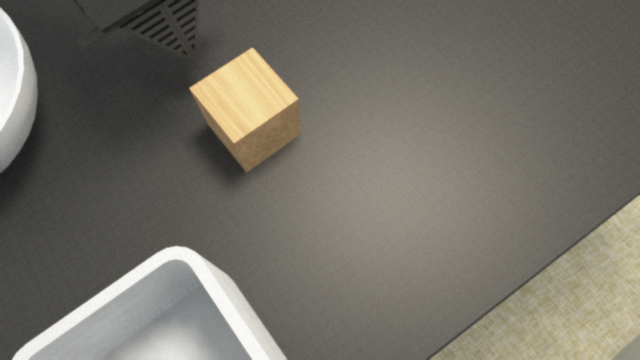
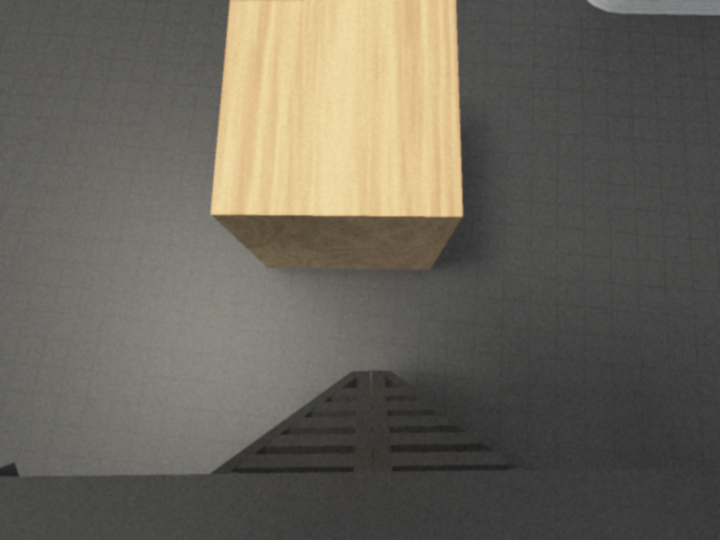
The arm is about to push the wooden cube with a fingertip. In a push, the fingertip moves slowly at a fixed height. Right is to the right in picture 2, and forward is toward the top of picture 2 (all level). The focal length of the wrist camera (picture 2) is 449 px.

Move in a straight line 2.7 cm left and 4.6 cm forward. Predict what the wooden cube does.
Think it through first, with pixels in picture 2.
The push goes from (371, 389) to (265, 205).
In picture 2, it goes mostly up.
The center of mass is at (345, 156). Projected to the push's height, it's at (343, 140).
The push's line passes left of the center of mass.
Pushing up, left of the center of mass, turns it clockwise.
Answer: It slides, and turns clockwise by about 20° (seen from above).
